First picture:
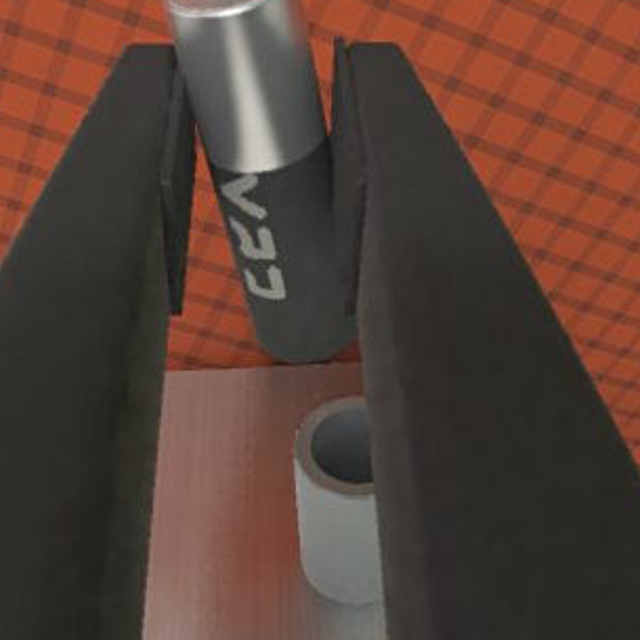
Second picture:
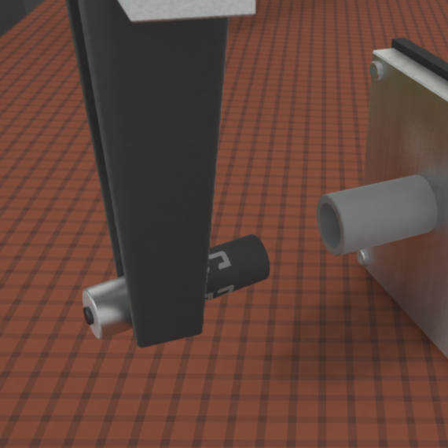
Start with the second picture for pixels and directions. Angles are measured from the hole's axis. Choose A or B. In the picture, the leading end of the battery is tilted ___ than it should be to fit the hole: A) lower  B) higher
B

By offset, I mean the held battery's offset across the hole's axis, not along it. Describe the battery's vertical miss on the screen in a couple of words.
Too far down

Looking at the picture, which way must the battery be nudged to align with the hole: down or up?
Up

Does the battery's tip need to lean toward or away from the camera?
It needs to lean toward the camera.

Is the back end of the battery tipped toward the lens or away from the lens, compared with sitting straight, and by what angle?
Toward the lens, 5°

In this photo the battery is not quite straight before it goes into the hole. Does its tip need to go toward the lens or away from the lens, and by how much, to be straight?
Toward the lens, 5°

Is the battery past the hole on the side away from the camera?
No
